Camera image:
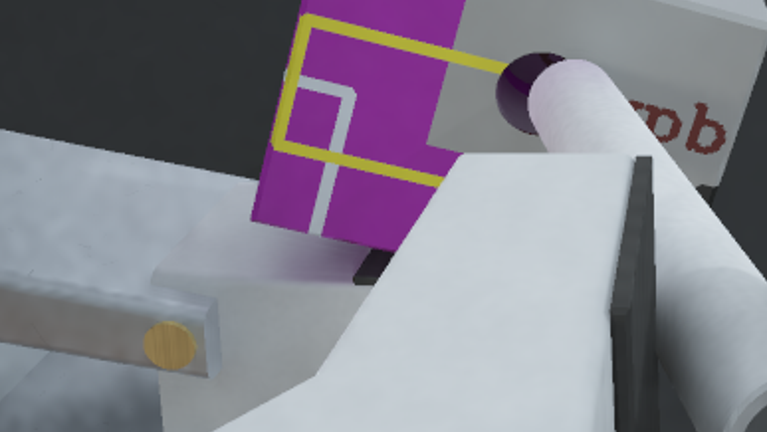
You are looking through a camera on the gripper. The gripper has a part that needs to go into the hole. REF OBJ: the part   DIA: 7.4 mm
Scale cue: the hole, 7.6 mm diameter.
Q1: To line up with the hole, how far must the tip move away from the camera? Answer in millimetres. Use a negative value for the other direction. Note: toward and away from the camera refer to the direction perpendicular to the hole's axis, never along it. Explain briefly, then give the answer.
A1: Tip at (571, 101), hole at (541, 94)
Gap along the axis ≈ 0.9 mm
Pushed straight in, it lands at (571, 96)
Its miss has a component of 1.9 px farther from the camera
Scale that way ≈ 10.94 px/mm
Offset = 1.9 / 10.94 = 0.2 mm
Answer: -0.2
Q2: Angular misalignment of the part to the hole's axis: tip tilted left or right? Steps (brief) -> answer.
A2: Tip at (571, 101)
30 mm back along its center line: (669, 252)
If it were straight, that would be at (570, 292)
The difference has a component of 97.1 px right
At about 16.06 px/mm, that's 97.1 / 16.06 = 6.0 mm
Its back end leans asin(6.0 / 30) = 12° that way, so its tip points left
Answer: Left
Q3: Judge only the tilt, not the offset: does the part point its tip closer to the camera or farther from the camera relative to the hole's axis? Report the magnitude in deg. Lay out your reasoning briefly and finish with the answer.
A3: Tip at (571, 101)
30 mm back along its center line: (669, 252)
If it were straight, that would be at (570, 292)
The difference has a component of 34.7 px closer to the camera
At about 14.13 px/mm, that's 34.7 / 14.13 = 2.5 mm
Its back end leans asin(2.5 / 30) = 5° that way, so its tip points farther from the camera
Answer: Farther, 5°
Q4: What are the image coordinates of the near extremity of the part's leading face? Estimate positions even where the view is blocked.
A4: (572, 59)
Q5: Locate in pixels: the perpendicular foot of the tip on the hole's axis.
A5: (541, 98)
